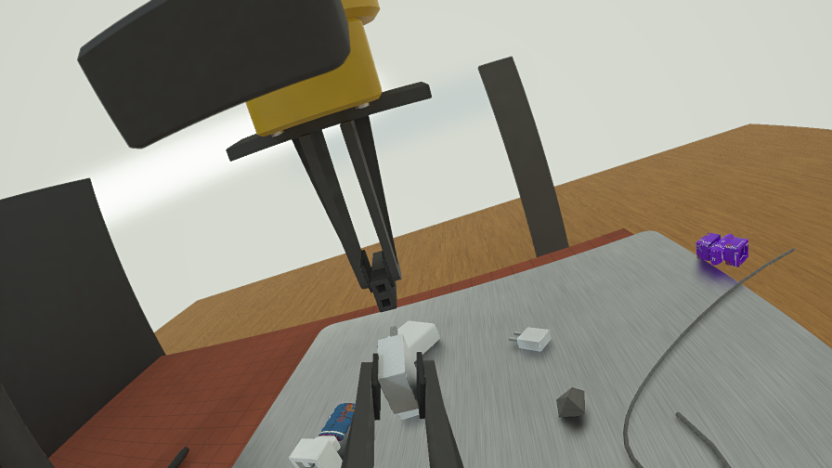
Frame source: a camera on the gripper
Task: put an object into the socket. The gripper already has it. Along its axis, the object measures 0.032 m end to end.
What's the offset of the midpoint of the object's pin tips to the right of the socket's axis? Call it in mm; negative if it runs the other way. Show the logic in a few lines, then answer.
Leading end at (397, 337), socket at (383, 296)
Gap along the axis ≈ 36.6 mm
Pushed straight in, it lands at (395, 292)
Its miss has a component of 11.8 px right
Scale that way ≈ 2.14 px/mm
Offset = 11.8 / 2.14 = 5.5 mm
Answer: 5.5
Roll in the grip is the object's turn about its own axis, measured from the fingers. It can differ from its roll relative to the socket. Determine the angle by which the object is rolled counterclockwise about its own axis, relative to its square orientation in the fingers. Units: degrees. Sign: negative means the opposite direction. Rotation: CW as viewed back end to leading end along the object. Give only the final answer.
16
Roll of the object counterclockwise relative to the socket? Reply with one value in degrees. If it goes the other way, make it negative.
1
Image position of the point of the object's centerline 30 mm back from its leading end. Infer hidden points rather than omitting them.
(398, 389)
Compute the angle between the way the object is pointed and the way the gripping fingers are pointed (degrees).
0°
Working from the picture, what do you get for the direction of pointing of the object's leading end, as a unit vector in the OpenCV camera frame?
[-0.04, -0.32, 0.94]
